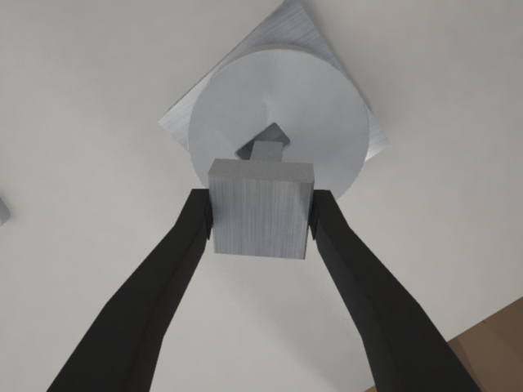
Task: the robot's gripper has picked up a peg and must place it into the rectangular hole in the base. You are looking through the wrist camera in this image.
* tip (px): (267, 166)
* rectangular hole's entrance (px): (263, 147)
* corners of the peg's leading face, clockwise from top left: (254, 140), (283, 142), (280, 190), (254, 188)
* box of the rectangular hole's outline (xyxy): [234, 121, 291, 171]
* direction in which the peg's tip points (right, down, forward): [0.09, -0.53, 0.84]
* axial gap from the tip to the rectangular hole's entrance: 19 mm
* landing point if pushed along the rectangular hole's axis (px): (267, 152)
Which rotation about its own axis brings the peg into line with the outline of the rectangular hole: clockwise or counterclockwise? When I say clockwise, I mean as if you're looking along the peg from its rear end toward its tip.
clockwise
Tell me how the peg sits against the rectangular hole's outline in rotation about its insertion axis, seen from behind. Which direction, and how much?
Counterclockwise, 50 degrees
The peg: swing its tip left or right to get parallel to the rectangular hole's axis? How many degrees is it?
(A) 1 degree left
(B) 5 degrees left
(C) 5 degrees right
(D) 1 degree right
B
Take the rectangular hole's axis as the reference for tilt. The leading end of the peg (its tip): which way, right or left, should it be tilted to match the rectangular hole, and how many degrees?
Left, 5°
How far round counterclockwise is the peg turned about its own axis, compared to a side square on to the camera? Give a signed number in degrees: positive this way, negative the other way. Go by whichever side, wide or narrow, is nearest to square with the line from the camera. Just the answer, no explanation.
6
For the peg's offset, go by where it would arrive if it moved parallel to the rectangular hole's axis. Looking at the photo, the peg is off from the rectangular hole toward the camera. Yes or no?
No
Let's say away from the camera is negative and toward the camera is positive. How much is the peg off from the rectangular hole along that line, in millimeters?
-3 mm
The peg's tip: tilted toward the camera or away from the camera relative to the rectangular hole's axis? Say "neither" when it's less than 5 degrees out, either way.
neither
